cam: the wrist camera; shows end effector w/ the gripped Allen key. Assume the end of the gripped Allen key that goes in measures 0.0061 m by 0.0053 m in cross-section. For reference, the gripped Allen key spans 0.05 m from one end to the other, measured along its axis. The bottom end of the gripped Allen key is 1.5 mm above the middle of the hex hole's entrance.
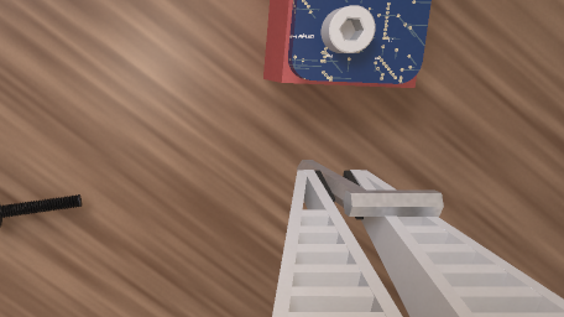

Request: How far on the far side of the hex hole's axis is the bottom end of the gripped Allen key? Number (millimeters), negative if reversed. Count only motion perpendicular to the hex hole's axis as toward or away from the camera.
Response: -1.6
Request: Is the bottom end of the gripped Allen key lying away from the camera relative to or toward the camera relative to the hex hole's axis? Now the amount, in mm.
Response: 1.6 mm toward
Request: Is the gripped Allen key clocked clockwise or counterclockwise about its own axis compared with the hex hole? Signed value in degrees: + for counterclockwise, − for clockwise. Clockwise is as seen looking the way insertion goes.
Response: +2.5
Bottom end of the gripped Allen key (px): [306, 168]
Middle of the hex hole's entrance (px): [352, 29]
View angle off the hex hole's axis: 18.7°
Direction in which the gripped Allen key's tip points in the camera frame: [0.01, -0.20, 0.98]
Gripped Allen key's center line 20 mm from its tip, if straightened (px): [326, 182]
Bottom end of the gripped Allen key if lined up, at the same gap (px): [354, 29]
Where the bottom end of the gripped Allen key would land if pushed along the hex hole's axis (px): [305, 167]
